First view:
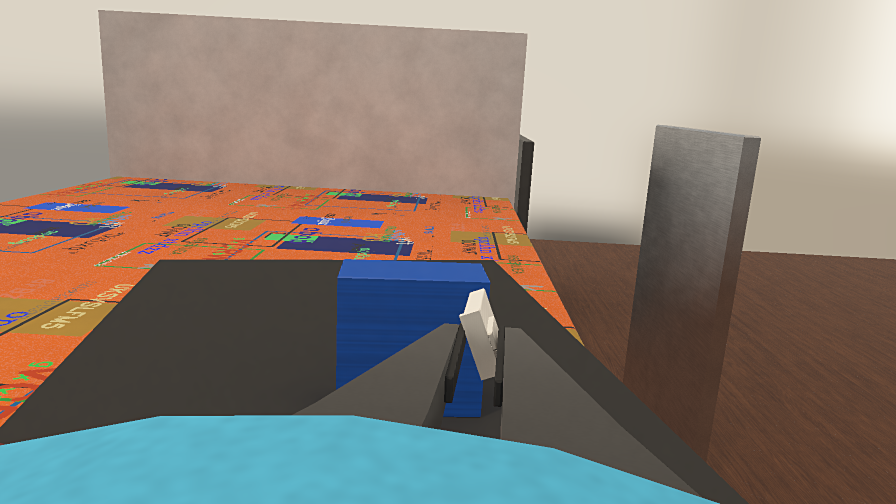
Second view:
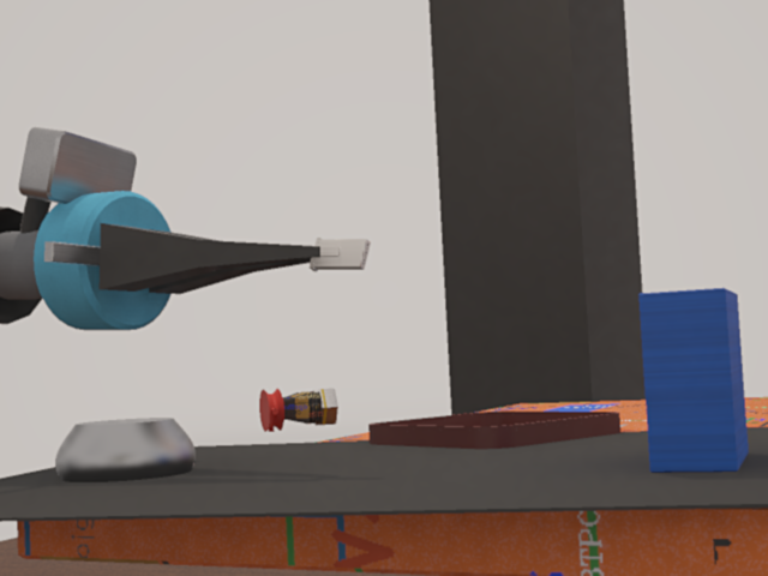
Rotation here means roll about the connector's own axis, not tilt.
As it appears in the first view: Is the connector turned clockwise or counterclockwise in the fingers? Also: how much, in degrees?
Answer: 21.3 deg counterclockwise
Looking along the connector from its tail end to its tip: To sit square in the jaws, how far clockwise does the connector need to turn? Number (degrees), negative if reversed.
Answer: +21.3
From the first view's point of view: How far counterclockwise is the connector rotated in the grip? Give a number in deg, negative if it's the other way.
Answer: +21.3
